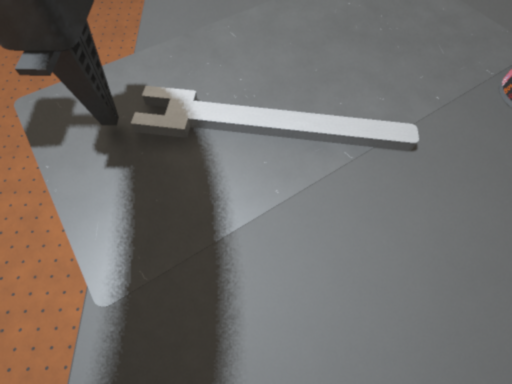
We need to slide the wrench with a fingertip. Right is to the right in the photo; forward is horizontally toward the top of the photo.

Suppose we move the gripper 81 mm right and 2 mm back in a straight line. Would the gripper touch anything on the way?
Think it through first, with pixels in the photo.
Path of the gripper's tip: [110, 121] to [196, 123]
Height above the table: 6 mm to 6 mm
After 16 mm, a finger hits the wrench at [131, 121].
Answer: Yes.
